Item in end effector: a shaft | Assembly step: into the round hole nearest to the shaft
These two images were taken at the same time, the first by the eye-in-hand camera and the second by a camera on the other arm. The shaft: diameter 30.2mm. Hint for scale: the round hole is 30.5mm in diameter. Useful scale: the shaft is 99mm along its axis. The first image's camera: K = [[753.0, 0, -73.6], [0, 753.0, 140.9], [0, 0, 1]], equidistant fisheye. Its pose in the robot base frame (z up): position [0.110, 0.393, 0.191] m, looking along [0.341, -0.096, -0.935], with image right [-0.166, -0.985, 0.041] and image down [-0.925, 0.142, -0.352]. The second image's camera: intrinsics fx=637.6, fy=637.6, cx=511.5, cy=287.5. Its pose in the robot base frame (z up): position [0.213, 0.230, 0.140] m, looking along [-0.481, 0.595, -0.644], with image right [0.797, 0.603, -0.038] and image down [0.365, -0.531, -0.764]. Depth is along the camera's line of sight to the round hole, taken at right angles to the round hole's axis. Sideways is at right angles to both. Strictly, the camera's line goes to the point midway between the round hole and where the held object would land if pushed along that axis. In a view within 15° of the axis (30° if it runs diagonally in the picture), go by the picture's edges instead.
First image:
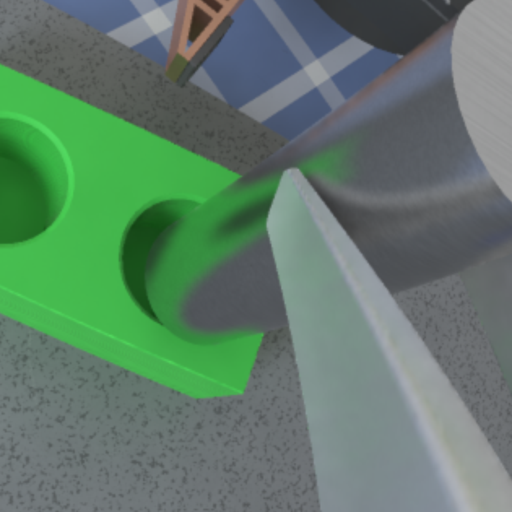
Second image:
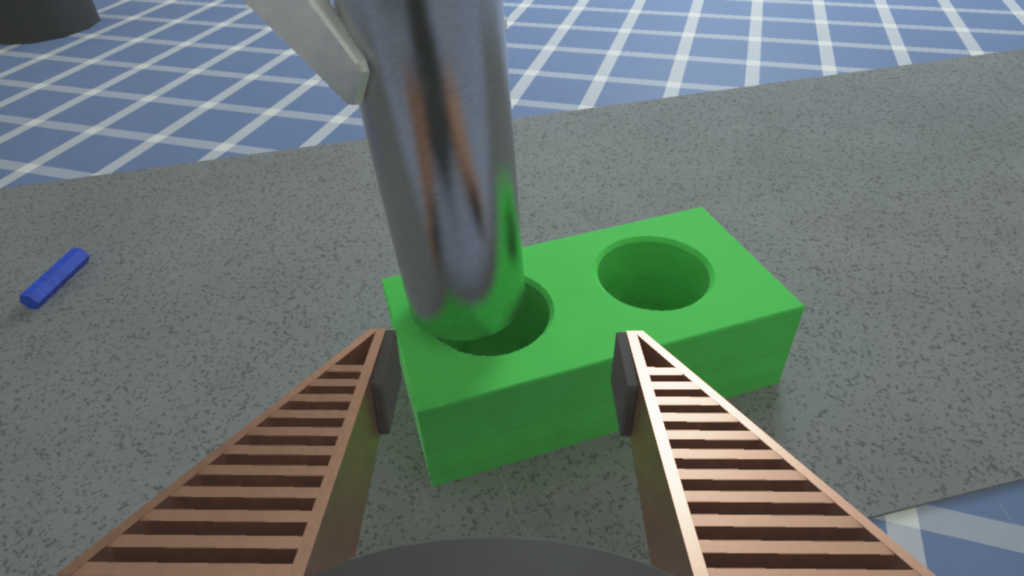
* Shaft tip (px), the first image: (205, 279)
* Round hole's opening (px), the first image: (185, 260)
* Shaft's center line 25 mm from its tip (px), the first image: (258, 255)
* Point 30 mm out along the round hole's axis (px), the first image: (240, 228)
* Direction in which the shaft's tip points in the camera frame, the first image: [-0.09, 0.36, 0.93]
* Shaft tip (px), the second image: (467, 297)
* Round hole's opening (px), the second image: (491, 310)
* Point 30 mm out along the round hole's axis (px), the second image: (483, 213)
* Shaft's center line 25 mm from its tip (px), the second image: (454, 219)
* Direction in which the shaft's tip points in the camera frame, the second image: [0.07, 0.74, 0.67]
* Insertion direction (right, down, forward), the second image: [0.04, 0.76, 0.64]
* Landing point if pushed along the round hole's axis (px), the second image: (468, 307)
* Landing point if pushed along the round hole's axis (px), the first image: (200, 282)
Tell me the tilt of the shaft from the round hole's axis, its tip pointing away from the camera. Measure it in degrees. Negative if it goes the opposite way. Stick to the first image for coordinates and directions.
-3
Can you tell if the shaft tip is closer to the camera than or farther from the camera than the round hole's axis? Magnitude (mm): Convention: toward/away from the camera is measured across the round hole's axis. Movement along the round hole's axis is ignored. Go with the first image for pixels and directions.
0.9 mm farther
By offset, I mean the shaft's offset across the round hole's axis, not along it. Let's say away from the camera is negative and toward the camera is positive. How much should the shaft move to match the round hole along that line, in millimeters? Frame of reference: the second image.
+2.2 mm
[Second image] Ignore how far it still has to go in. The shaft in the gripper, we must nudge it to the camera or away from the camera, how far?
To the camera, 2.2 mm.
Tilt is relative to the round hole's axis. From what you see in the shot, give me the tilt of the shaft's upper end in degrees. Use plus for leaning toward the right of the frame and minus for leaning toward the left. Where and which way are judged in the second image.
-2°
